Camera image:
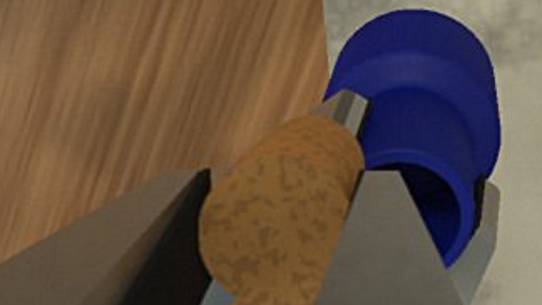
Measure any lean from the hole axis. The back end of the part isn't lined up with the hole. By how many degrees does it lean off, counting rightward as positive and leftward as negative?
-3°
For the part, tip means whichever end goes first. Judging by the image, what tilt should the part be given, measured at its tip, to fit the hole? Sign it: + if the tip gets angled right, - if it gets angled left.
-3°
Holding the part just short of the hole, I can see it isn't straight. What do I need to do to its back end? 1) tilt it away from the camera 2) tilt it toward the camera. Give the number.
1
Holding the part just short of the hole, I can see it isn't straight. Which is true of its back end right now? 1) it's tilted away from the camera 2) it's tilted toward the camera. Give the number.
2
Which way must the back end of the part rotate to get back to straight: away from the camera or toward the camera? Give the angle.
Away from the camera, 7°
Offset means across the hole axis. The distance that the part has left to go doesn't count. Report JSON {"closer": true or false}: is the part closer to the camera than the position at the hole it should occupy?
{"closer": true}
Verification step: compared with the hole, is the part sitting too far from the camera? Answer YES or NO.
NO
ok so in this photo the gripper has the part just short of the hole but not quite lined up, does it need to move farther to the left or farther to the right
farther to the right
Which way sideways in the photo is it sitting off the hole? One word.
left
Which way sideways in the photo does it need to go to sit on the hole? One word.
right
